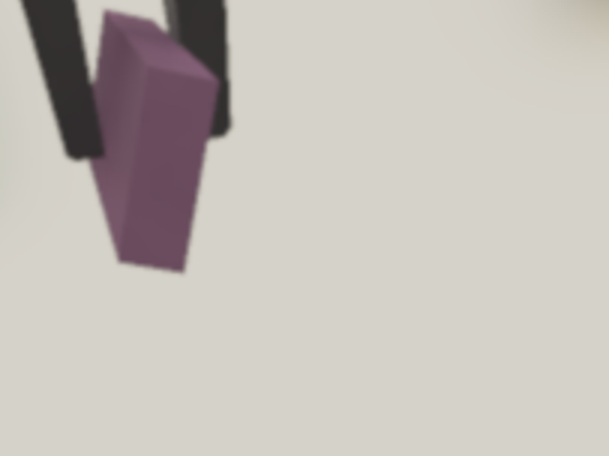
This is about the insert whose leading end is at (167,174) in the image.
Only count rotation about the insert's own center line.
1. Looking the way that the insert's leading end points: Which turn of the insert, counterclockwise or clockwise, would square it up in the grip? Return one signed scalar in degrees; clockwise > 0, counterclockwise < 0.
20
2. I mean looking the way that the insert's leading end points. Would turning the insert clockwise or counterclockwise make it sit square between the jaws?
Clockwise
